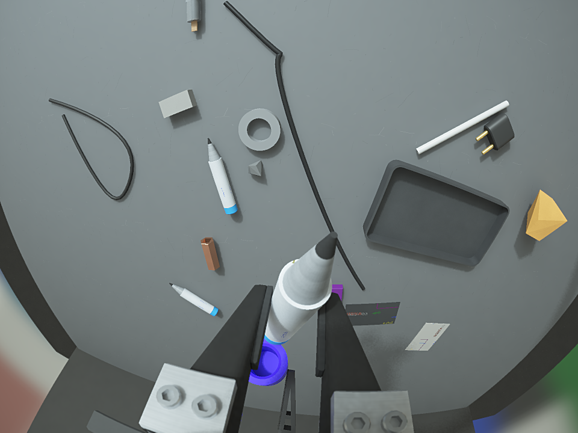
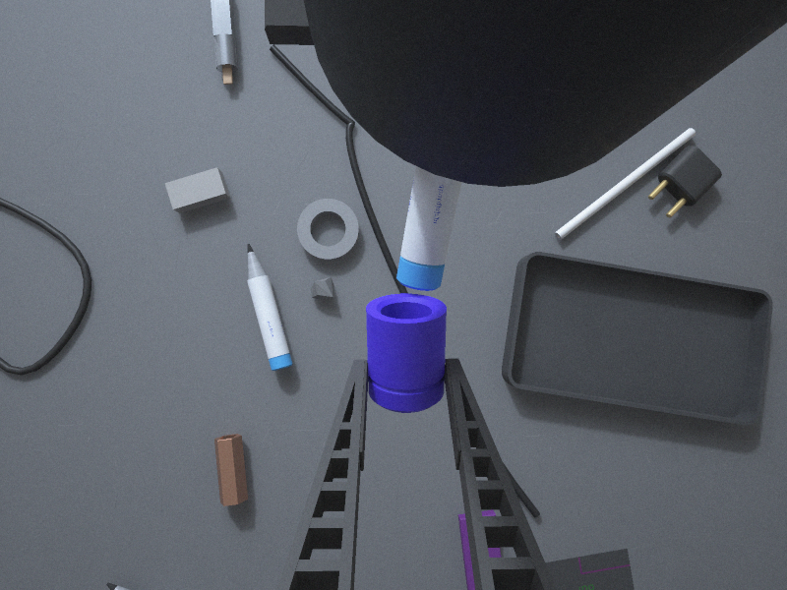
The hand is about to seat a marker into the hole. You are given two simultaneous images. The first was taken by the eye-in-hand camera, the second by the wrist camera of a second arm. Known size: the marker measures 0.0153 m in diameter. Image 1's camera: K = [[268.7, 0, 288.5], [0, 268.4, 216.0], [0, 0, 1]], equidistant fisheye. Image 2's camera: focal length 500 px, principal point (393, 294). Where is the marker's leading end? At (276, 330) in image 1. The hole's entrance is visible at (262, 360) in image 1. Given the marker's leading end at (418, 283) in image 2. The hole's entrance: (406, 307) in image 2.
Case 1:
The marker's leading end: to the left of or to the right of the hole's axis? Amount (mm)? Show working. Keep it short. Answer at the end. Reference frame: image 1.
Leading end at (276, 330), hole at (262, 360)
Gap along the axis ≈ 2.0 mm
Pushed straight in, it lands at (276, 331)
Its miss has a component of 14.0 px to the right
Scale that way ≈ 2.0 px/mm
Offset = 14.0 / 2.0 = 7.0 mm
Answer: 7.0 mm right
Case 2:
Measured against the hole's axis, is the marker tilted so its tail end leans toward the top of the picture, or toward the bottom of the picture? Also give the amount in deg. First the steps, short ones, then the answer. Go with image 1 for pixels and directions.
Leading end at (276, 330)
50 mm back along its center line: (295, 301)
If it were straight, that would be at (269, 298)
The difference has a component of 2.1 px toward the bottom of the picture
At about 2.81 px/mm, that's 2.1 / 2.81 = 0.7 mm
Its tail end leans asin(0.7 / 50) = 1° that way, so its leading end points toward the top of the picture
Answer: 1° down
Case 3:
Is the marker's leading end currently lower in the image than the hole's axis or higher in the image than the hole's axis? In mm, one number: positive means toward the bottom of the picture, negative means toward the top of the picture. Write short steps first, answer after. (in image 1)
Leading end at (276, 330), hole at (262, 360)
Gap along the axis ≈ 2.0 mm
Pushed straight in, it lands at (276, 331)
Its miss has a component of 29.9 px toward the top of the picture
Scale that way ≈ 1.91 px/mm
Offset = 29.9 / 1.91 = 15.7 mm
Answer: -15.7
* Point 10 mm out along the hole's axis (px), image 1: (260, 358)
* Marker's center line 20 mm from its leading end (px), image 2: (428, 226)
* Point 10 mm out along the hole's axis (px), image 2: (406, 276)
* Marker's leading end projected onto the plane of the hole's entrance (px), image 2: (418, 289)
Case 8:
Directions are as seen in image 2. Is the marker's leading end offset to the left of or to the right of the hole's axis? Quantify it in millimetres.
3.8 mm right
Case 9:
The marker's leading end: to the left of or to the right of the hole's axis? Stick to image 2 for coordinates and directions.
Right
